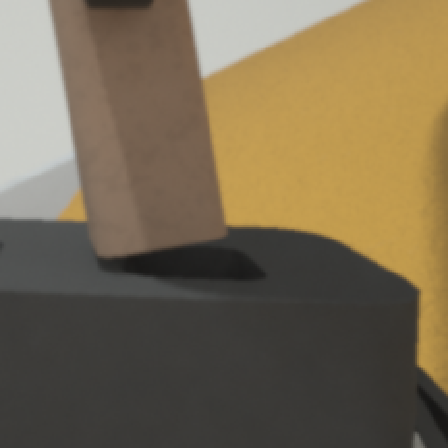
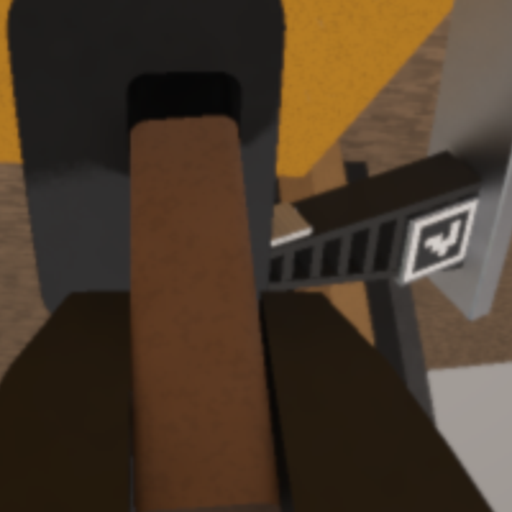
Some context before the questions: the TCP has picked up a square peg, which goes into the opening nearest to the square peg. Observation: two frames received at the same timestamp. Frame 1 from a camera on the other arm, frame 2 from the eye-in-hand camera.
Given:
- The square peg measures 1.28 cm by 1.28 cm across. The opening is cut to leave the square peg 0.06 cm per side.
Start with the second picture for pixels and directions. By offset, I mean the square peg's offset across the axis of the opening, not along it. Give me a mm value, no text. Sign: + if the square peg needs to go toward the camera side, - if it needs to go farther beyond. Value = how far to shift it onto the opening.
3
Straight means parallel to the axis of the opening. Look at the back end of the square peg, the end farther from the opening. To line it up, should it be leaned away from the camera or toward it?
Toward it
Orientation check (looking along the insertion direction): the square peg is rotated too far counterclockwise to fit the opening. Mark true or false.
True
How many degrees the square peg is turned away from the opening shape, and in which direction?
4° counterclockwise
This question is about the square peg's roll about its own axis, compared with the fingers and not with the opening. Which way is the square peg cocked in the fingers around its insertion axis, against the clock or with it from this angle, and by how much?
Against the clock, 6°
